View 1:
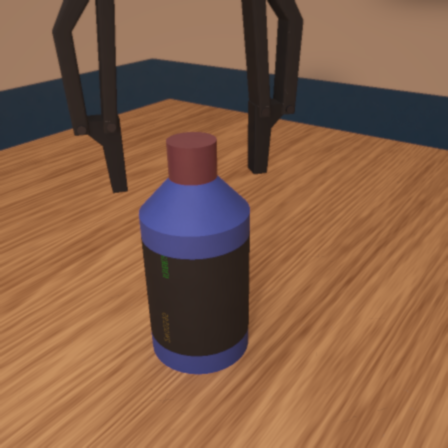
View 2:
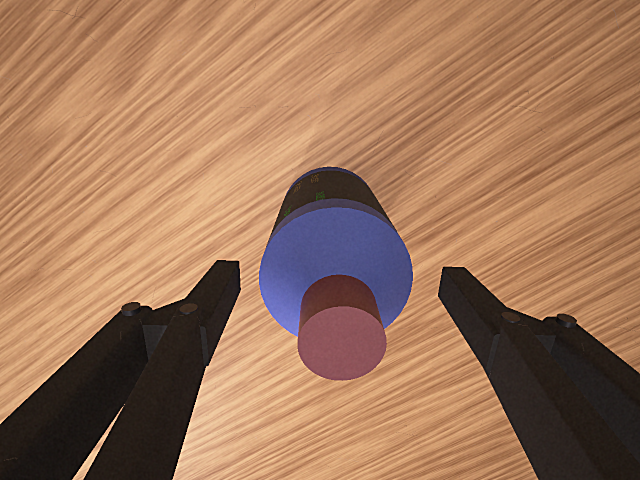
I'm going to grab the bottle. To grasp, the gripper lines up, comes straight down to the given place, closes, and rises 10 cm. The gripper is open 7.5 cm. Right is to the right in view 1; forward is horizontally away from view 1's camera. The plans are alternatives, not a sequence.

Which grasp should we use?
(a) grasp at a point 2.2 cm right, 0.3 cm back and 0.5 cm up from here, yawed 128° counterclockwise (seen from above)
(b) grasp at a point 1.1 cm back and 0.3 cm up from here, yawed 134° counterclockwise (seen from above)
(b)
